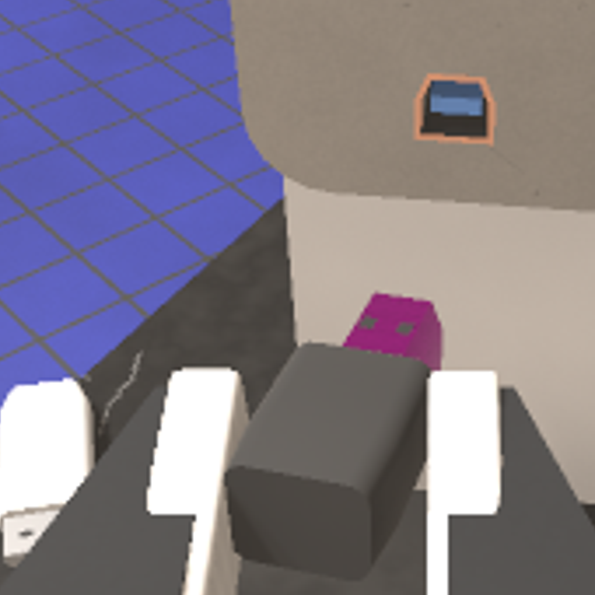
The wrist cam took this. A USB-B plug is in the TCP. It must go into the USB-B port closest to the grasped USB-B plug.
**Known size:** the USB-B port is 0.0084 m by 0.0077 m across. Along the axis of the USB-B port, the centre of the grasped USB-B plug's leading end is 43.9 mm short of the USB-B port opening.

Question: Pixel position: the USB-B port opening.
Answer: [454, 109]
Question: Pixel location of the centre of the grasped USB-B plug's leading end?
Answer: [403, 328]
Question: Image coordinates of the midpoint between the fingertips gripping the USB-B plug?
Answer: [339, 412]
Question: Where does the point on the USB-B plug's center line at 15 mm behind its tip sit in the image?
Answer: [355, 415]
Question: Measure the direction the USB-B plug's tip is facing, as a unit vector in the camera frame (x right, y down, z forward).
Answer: [0.24, -0.54, 0.81]
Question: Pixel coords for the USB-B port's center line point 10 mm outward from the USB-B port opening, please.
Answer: [448, 153]
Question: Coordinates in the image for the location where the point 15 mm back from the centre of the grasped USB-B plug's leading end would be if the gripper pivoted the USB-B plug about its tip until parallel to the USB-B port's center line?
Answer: [383, 440]
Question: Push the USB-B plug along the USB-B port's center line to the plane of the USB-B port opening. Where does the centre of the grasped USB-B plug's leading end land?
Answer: [443, 95]
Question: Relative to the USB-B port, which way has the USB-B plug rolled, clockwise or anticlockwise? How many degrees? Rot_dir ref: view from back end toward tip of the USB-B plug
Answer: 1.0 degrees anticlockwise
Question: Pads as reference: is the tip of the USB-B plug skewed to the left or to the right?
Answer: right
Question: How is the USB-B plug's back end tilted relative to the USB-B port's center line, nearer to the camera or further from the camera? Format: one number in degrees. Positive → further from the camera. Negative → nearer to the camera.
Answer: -8.0
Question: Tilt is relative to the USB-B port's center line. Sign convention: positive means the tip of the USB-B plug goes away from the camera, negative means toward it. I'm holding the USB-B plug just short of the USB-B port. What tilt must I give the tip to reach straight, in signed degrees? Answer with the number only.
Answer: -8.0
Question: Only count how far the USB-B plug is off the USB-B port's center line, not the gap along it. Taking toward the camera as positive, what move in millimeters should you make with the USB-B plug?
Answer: -2 mm
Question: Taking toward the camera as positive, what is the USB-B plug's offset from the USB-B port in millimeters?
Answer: 2 mm
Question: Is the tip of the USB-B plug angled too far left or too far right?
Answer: Too far right
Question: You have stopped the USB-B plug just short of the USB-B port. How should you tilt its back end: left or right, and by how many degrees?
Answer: Right, 10.3°
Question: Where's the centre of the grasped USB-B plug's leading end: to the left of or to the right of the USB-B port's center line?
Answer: left
